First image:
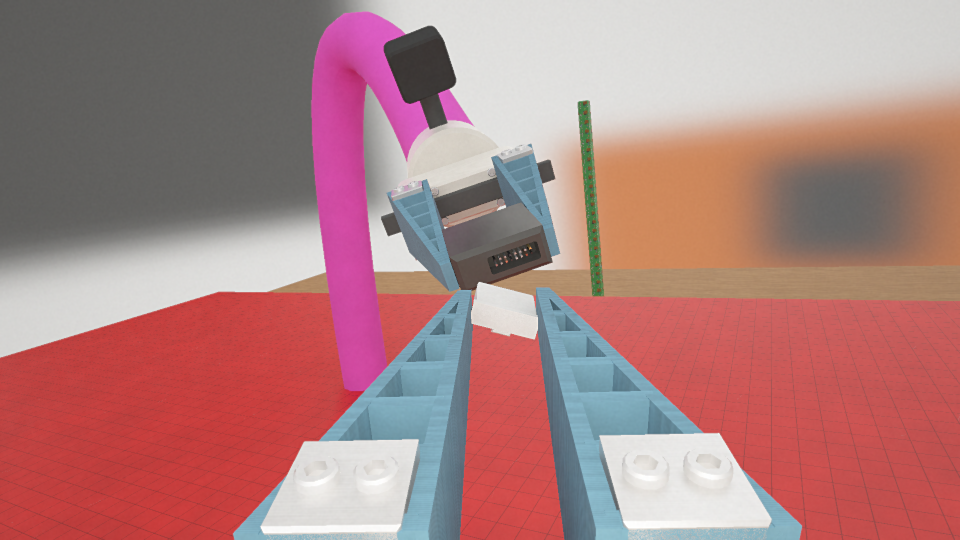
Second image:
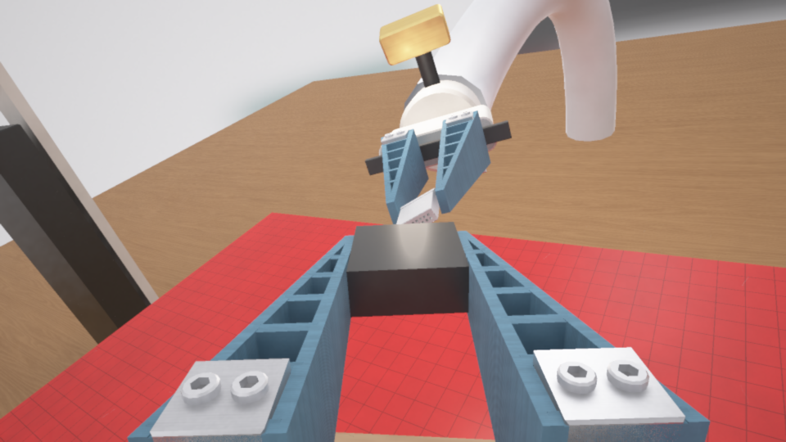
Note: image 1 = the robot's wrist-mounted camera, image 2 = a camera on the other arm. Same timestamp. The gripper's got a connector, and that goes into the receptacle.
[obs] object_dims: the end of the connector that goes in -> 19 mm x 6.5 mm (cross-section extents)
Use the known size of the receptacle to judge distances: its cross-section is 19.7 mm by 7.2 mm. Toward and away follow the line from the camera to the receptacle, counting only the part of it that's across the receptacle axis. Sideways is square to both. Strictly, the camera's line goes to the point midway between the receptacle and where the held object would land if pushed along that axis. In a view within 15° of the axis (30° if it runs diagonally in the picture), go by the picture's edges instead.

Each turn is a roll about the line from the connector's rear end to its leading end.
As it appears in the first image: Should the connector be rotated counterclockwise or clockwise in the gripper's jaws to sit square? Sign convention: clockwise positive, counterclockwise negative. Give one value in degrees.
-17

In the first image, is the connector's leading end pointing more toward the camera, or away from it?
away
